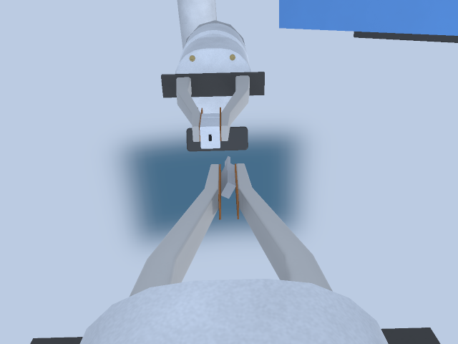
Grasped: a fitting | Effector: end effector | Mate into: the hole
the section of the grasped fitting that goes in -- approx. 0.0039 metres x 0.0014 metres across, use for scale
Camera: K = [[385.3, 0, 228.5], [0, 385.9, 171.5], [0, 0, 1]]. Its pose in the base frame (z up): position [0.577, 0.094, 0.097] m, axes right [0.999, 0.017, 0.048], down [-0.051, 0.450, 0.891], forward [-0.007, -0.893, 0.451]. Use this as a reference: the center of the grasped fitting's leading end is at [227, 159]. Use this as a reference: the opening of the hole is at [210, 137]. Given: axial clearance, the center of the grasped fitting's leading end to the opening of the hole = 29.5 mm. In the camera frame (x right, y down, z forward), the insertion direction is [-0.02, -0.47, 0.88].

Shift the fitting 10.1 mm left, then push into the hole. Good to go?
Not yet. Swing the fitting's back end 4 deg farther from the camera, pivoting on its leading end. Twist it 28 deg counterclockwise, as seen from its back end. Then make that move, and guide it straight in.

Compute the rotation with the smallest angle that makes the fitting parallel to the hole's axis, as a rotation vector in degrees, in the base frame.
[4, 0, 0]

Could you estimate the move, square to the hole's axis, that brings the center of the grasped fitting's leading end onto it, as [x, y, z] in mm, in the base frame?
[-10.1, 0.0, -0.4]

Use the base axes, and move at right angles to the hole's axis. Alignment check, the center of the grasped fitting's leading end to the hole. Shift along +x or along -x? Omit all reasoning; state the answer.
-x

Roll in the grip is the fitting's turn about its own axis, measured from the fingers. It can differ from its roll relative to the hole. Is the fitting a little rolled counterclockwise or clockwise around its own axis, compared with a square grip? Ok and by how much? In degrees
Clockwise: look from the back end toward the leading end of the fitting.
Can't tell exactly from this view: somewhere between 35 deg clockwise and 4 deg counterclockwise. I'd look again from closer, or from another side.
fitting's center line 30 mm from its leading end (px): [228, 183]
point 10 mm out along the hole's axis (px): [209, 144]
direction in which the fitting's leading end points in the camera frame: [-0.01, -0.41, 0.91]
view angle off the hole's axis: 23 deg
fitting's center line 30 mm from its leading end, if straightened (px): [228, 187]
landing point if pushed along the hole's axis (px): [226, 137]
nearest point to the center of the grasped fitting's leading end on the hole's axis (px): [208, 159]
